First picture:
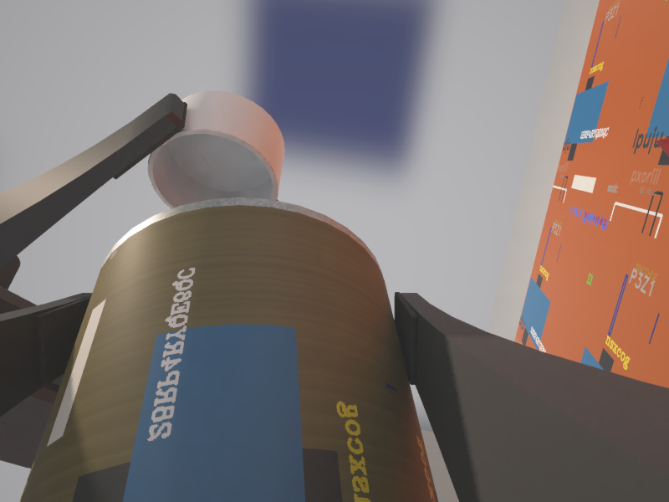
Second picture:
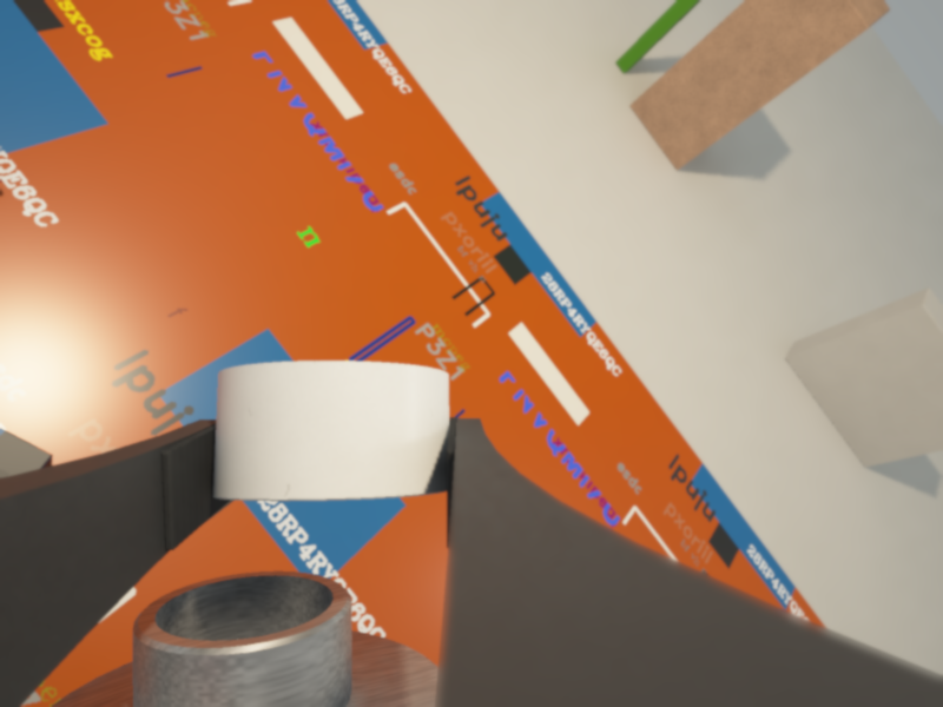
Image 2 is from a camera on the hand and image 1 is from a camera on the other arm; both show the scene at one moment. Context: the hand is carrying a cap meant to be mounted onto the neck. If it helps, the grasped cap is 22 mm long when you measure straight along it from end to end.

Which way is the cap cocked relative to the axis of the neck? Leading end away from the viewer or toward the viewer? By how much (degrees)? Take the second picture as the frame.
toward, 9 degrees
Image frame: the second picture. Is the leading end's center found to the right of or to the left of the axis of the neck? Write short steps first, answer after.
Leading end at [335, 492], neck at [247, 603]
Gap along the axis ≈ 22.0 mm
Pushed straight on, it lands at [336, 607]
Its miss has a component of 88.6 px to the right
Scale that way ≈ 5.39 px/mm
Offset = 88.6 / 5.39 = 16.4 mm
Answer: right
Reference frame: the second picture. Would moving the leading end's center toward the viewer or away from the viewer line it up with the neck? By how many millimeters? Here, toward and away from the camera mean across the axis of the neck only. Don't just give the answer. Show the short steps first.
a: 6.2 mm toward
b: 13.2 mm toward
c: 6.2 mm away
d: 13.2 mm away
The second picture: leading end at [335, 492], neck at [247, 603]
The first picture: leading end at [213, 184], neck at [250, 255]
Let g be the gap along the axis, d the offset away from the second picture's camera, and s the offset to the right in the second picture
s ≈ 16.4 mm
In the second picture it looks 18.2 mm out along the axis: 0.94 g + 0.34 d - 0.02 s = 18.2
In the first picture it looks -13.0 mm across the axis (right is positive): 0.9 d - 0.45 s = -13.0
Solving: g = 22.0 mm, d = -6.2 mm
Answer: c
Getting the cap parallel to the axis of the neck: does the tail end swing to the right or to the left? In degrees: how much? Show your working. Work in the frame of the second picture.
Leading end at [335, 492]
20 mm back along its center line: [337, 388]
If it were straight, that would be at [335, 388]
The difference has a component of 2.8 px to the right
At about 5.24 px/mm, that's 2.8 / 5.24 = 0.5 mm
Its tail end leans asin(0.5 / 20) = 1° that way, so its leading end points to the left
Answer: left, 1 degree
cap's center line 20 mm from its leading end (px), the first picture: [224, 148]
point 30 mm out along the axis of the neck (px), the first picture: [252, 199]
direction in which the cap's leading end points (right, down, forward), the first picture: [-0.03, 0.75, -0.66]
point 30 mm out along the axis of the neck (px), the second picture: [247, 449]
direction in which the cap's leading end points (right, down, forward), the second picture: [0.02, 0.99, -0.15]
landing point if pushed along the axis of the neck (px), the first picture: [208, 226]
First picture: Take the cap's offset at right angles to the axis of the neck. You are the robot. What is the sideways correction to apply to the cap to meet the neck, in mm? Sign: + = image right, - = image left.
+13.7 mm
